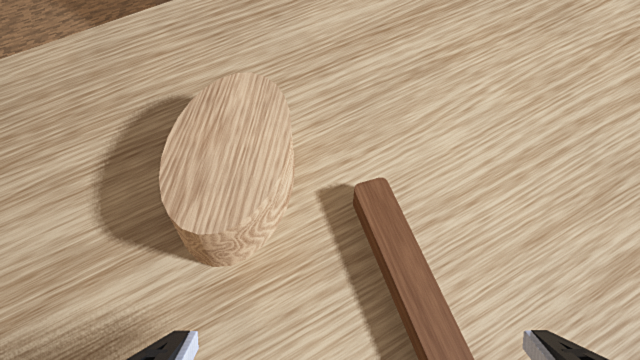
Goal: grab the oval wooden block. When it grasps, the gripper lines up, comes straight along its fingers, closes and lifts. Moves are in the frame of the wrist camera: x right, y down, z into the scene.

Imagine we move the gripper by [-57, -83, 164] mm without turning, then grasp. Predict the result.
It's held firmly, and lifts cleanly.
